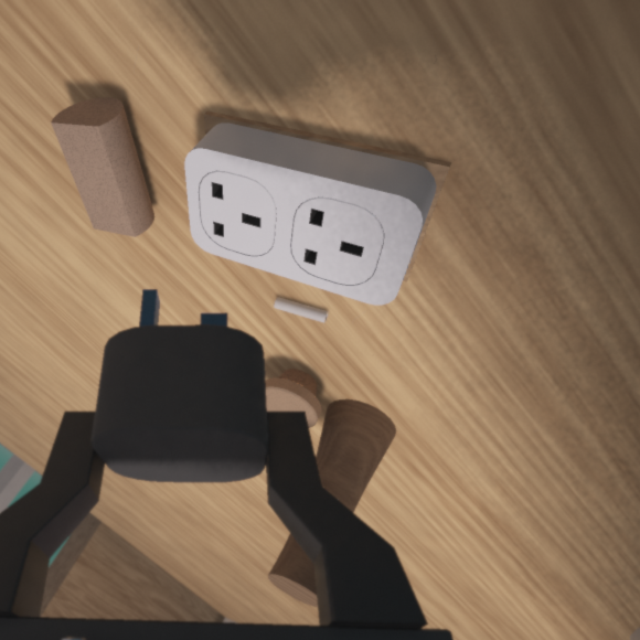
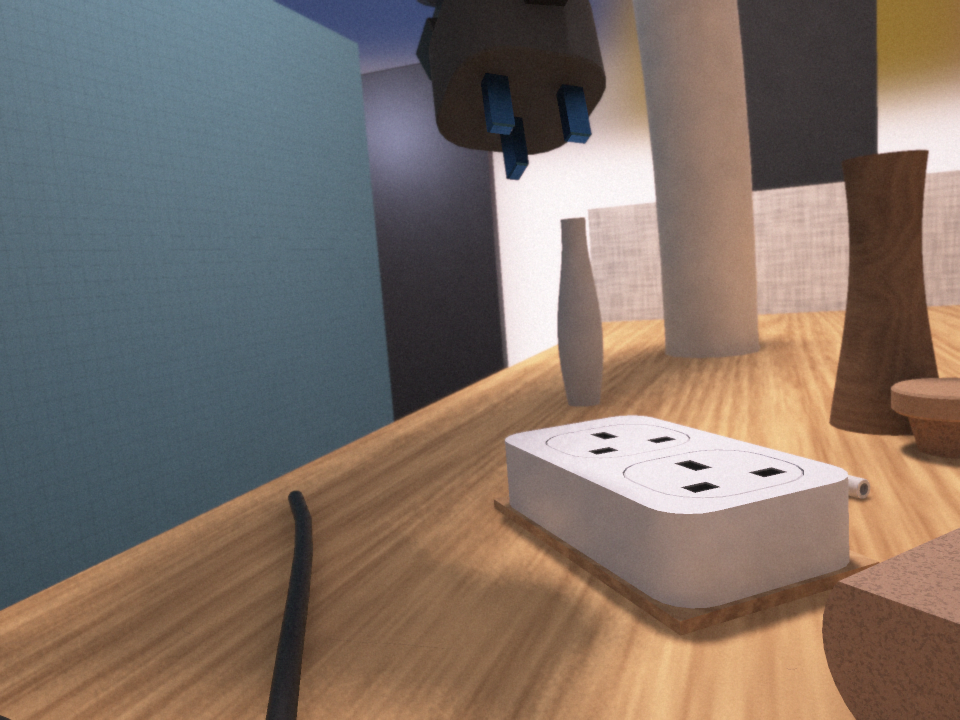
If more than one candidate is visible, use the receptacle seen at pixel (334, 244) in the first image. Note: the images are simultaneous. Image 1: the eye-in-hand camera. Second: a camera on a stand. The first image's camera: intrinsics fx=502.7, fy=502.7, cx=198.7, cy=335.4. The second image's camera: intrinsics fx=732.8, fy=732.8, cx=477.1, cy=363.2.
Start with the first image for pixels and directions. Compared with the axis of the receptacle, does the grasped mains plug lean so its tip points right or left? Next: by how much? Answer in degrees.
Left, 27°
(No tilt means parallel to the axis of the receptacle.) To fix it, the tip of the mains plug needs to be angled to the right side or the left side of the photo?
It needs to be angled to the right side.
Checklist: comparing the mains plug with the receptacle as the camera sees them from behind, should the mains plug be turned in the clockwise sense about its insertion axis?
No
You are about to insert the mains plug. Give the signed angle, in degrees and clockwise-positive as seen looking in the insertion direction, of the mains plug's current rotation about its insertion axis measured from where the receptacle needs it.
+2°
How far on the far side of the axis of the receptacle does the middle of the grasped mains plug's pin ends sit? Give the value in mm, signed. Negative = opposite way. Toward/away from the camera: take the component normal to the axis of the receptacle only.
-27.0
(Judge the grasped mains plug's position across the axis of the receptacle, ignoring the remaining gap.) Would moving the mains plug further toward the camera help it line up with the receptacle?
No
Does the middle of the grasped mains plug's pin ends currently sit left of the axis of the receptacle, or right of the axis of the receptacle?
Left
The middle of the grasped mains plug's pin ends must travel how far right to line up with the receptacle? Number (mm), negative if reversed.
+30.1
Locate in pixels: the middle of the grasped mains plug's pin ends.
[188, 315]
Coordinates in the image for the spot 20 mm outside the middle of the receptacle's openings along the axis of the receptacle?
[318, 273]
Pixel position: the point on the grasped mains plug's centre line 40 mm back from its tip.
[183, 447]
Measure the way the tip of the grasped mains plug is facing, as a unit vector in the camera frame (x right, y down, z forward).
[0.03, -0.86, 0.51]
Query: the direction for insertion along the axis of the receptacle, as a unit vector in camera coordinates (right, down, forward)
[0.47, -0.70, 0.53]
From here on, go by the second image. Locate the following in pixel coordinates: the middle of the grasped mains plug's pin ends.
[527, 156]
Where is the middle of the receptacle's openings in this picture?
[616, 439]
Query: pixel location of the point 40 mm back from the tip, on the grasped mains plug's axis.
[510, 42]
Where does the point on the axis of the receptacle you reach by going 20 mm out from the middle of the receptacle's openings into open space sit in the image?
[613, 380]
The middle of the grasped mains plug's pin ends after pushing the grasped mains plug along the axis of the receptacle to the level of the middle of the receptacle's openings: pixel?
[548, 471]
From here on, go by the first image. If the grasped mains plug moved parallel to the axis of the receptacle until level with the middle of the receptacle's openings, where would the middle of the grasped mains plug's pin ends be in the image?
[299, 160]
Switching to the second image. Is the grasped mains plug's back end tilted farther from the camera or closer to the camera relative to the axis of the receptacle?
Farther
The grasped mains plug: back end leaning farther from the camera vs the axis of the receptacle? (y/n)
Yes
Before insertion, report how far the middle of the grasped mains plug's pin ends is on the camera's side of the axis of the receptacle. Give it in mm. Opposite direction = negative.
+34.4
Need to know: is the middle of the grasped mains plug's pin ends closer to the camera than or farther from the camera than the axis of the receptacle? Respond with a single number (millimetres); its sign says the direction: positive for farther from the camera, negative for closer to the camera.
-34.4
